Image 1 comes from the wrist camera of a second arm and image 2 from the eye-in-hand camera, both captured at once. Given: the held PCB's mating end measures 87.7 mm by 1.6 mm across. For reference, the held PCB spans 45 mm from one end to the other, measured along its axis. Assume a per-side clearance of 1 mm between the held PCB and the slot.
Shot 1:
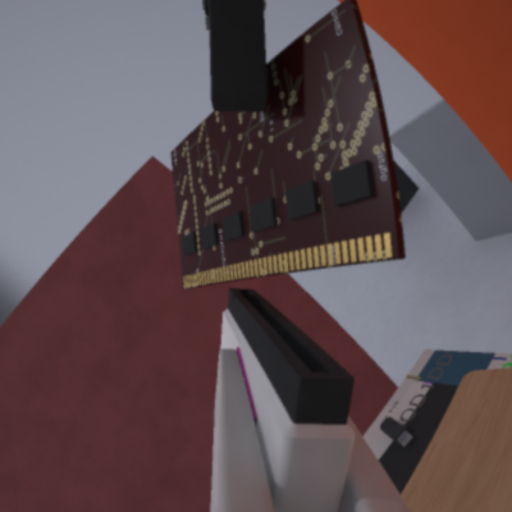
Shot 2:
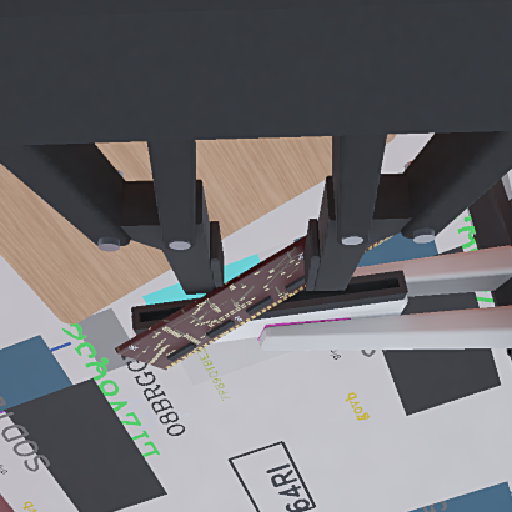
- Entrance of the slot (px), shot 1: (267, 314)
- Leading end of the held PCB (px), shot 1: (255, 277)
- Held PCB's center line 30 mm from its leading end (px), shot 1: (242, 151)
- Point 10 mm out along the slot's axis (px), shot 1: (270, 272)
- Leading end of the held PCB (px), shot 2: (279, 300)
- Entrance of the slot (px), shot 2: (269, 299)
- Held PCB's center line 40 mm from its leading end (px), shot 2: (261, 271)
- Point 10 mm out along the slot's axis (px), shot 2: (269, 289)
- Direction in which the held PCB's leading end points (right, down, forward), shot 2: [0.17, 0.27, 0.95]
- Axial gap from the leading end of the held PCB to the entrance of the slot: 8.7 mm
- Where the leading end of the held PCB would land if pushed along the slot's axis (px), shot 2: (279, 309)
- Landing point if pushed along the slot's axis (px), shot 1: (253, 315)
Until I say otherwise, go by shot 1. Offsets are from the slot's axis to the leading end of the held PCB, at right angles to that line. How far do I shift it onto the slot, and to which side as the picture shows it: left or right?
3.2 mm to the right
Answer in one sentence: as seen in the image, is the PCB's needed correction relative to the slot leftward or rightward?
Its needed correction is rightward.
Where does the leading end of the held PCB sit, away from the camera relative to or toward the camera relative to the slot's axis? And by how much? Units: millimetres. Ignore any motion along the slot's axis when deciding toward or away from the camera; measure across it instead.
Toward, 3.4 mm
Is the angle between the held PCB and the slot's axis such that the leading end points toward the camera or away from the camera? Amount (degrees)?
Toward, 8 degrees
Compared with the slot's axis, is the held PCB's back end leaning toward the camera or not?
No
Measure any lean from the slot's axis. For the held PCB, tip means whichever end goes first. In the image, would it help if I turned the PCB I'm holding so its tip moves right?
No
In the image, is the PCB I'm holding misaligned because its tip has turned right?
Yes
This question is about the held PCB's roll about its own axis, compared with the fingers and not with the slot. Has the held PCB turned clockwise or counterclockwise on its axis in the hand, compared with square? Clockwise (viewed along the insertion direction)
Counterclockwise
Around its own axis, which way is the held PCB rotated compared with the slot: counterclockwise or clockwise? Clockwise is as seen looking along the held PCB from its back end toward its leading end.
Counterclockwise
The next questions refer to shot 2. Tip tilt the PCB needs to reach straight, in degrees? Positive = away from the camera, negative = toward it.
-9°
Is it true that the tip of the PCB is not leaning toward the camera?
Yes
